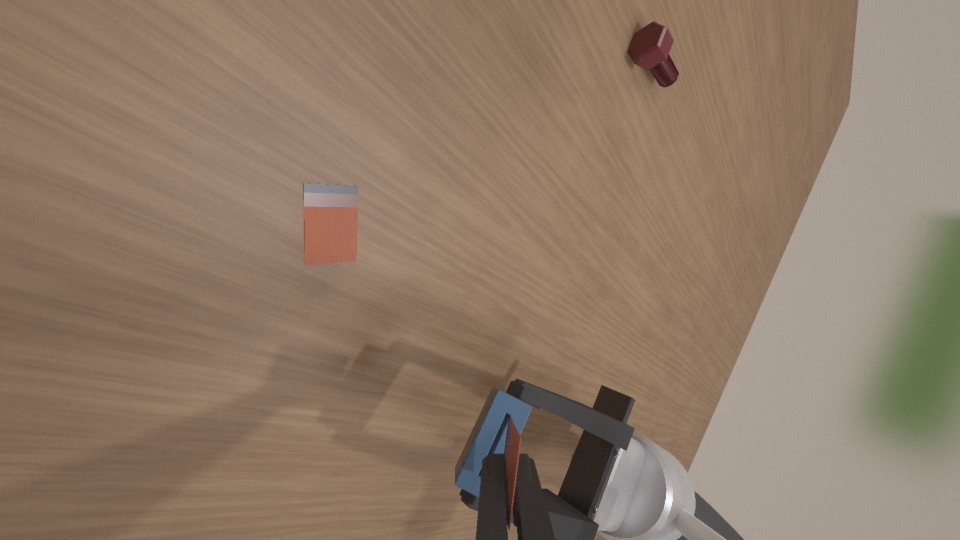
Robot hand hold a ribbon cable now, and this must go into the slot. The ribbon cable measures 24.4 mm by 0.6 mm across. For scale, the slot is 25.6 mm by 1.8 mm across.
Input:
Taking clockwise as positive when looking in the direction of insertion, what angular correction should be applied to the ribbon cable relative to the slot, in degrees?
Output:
18°

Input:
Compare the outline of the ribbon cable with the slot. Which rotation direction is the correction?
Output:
Clockwise

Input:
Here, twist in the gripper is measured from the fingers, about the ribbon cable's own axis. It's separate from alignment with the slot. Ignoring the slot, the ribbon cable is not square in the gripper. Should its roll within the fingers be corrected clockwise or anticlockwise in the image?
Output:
Anticlockwise

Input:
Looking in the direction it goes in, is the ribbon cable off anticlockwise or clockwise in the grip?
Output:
clockwise

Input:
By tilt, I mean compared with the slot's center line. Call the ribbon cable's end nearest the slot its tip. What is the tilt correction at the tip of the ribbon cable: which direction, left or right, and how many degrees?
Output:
Left, 3°

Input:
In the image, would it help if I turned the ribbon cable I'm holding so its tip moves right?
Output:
No

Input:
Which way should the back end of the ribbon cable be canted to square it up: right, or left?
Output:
It should be canted right.

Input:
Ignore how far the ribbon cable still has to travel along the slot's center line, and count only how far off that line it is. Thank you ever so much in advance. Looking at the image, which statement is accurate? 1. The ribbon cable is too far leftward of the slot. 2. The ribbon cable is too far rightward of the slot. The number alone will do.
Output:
2

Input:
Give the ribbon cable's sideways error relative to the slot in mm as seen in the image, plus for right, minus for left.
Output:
+3.3 mm

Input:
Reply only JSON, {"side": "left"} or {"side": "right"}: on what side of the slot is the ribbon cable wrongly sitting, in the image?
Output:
{"side": "right"}

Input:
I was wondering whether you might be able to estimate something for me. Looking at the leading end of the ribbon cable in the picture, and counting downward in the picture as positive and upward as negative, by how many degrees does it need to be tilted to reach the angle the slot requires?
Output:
+2°

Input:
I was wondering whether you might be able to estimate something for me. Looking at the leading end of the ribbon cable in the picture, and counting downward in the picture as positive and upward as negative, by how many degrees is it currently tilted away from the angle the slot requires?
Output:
-2°

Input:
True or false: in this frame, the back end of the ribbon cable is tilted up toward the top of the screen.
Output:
False
